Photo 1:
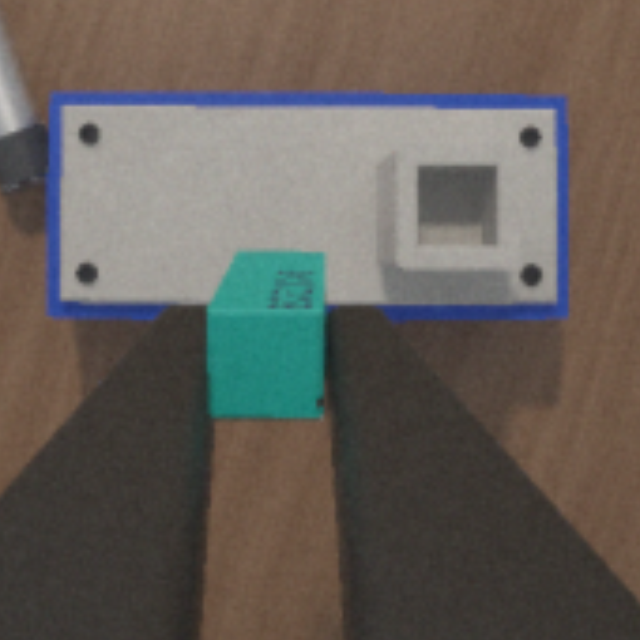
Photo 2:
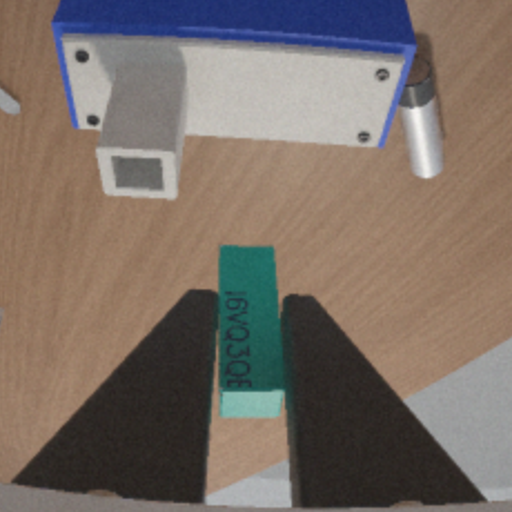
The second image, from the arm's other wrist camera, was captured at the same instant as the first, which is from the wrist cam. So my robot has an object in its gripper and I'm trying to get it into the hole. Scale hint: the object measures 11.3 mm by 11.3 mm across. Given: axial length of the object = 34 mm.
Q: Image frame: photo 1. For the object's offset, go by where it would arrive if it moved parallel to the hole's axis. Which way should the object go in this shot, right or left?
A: It should go right.
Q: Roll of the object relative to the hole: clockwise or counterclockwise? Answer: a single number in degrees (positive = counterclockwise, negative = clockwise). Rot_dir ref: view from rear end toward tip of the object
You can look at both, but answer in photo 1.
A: 0
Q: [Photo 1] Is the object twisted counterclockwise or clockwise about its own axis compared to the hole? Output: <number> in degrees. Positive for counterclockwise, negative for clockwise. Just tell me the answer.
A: 0
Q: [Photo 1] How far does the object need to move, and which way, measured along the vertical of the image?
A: 12.3 mm toward the top
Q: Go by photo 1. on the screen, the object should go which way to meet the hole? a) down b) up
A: b
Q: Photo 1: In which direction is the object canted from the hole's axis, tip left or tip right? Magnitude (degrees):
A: 3° right
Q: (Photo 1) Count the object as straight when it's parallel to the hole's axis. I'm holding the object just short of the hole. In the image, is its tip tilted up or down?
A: Up
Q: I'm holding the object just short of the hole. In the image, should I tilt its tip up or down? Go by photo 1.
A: Down
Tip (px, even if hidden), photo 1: [281, 294]
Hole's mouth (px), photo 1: [458, 206]
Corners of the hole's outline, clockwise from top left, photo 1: [417, 165], [497, 166], [497, 246], [418, 246]
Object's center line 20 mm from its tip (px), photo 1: [273, 332]
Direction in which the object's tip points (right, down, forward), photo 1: [0.06, -0.08, 1.00]
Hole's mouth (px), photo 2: [137, 174]
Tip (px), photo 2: [245, 261]
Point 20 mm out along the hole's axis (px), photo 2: [126, 240]
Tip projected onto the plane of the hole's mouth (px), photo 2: [250, 149]
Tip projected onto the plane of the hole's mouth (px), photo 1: [279, 285]
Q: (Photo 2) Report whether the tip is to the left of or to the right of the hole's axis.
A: Right
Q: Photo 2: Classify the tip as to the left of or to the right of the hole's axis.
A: Right
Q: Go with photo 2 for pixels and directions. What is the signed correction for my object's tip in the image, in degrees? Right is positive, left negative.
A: 2°
